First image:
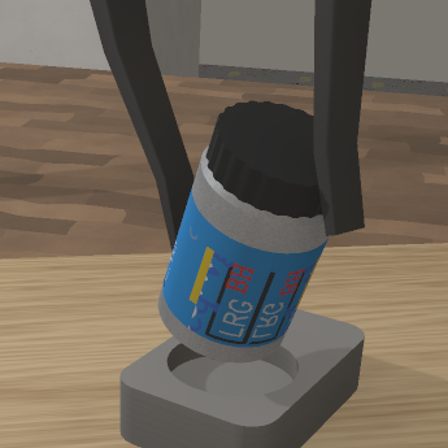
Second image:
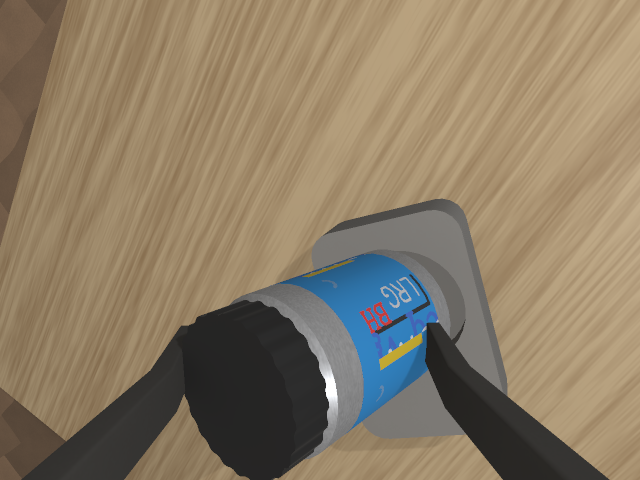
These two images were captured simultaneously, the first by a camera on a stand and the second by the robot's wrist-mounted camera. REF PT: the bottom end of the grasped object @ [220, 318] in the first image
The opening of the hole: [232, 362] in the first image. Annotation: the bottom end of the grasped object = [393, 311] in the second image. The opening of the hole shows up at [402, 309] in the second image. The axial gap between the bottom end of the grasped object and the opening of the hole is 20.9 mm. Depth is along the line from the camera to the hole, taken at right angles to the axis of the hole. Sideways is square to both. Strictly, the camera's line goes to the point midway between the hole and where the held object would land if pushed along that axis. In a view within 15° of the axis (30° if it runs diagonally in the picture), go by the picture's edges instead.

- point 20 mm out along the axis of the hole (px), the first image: [235, 315]
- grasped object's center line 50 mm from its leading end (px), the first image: [260, 211]
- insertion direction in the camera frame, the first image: [-0.03, 0.89, 0.46]
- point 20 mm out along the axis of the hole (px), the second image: [392, 329]
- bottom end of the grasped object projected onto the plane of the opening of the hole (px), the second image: [403, 292]
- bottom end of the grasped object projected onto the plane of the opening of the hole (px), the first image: [217, 368]
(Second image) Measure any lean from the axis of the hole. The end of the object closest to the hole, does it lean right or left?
It leans right.
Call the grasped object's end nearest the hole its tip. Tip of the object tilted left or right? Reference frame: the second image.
Right
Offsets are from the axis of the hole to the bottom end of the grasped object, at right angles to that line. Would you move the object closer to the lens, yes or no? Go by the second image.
No
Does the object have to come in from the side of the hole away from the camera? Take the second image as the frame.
No
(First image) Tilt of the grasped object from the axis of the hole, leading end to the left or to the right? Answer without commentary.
left
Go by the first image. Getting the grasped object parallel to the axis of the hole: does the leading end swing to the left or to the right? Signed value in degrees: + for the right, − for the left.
13
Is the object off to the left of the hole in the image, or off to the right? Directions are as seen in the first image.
It's off to the left.
